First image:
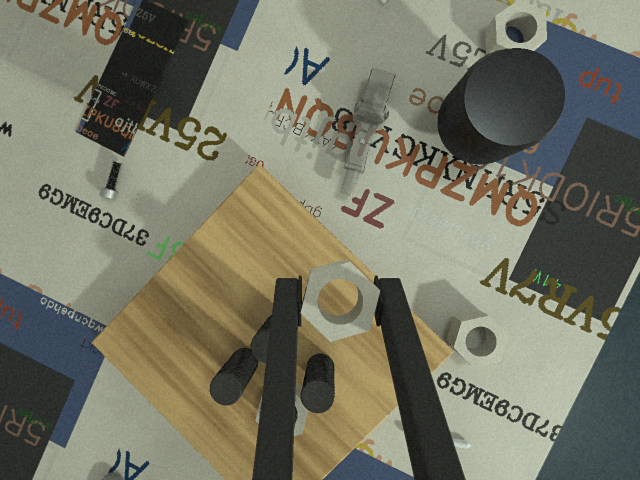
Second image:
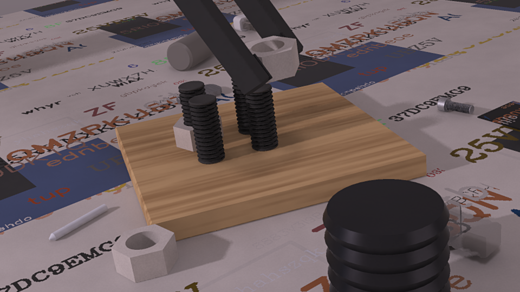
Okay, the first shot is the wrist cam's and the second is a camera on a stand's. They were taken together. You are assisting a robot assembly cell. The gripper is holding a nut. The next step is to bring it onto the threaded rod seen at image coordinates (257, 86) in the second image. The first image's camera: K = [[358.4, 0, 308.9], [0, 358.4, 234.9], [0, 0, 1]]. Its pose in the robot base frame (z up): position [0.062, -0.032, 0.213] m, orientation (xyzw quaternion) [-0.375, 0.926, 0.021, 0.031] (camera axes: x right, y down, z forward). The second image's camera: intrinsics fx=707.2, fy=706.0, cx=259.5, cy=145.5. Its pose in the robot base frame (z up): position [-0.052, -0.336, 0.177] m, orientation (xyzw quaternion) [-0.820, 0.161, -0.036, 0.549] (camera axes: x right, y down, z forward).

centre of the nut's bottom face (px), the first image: x=337, y=295
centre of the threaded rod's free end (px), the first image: x=267, y=347
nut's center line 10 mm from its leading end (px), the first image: x=339, y=299
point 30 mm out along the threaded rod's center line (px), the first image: x=251, y=372
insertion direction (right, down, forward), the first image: [0.07, -0.02, 1.00]
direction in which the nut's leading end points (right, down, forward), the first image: [0.00, -0.02, 1.00]
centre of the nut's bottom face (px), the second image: x=271, y=72
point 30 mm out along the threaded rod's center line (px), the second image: x=251, y=34
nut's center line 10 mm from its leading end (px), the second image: x=268, y=53
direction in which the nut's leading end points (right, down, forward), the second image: [0.15, 0.88, 0.45]
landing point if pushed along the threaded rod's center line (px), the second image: x=276, y=111
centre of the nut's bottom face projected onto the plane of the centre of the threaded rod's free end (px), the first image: x=337, y=286

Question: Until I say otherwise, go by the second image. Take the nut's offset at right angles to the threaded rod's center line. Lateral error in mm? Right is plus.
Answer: 8.3 mm

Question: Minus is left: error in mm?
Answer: 8.3 mm

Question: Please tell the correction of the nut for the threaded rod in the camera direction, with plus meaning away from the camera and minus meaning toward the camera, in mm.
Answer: +42.0 mm

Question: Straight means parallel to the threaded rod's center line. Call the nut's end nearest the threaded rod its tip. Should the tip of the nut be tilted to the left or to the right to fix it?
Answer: The tip should be tilted to the left.

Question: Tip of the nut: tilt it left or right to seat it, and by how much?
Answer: Left by 2°

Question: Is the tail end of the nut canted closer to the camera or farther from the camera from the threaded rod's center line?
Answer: closer

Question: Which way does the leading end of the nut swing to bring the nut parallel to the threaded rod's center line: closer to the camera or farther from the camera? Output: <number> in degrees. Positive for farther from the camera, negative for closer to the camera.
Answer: -4
